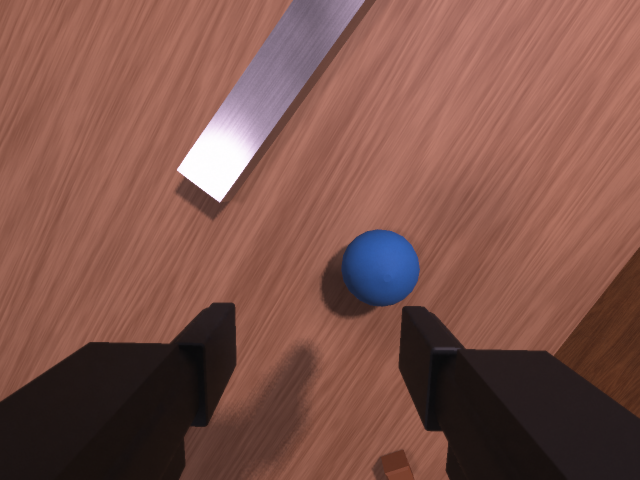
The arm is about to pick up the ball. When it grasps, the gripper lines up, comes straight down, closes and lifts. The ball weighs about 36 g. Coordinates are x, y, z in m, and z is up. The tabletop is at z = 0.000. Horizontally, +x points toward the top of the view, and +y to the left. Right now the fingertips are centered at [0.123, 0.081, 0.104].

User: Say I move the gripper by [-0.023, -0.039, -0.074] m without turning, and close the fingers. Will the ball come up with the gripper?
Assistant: No.
